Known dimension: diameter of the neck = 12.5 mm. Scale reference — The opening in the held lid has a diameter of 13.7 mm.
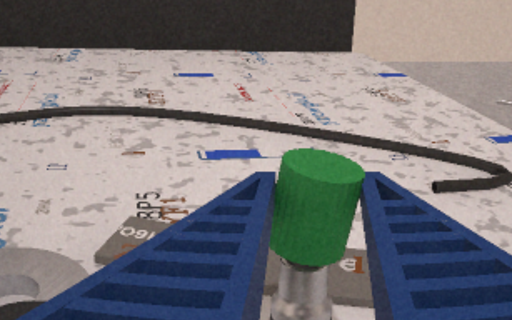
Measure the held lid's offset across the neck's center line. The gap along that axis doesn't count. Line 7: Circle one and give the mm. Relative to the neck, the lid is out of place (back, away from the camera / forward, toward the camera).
Forward, toward the camera, 2.8 mm

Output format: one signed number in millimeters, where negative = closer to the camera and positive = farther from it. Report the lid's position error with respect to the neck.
-2.8

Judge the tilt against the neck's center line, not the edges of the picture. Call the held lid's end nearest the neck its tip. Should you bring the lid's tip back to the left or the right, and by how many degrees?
The right, 8°

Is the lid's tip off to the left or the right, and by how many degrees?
The left, 8°

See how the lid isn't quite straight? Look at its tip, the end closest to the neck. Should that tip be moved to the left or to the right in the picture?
Right
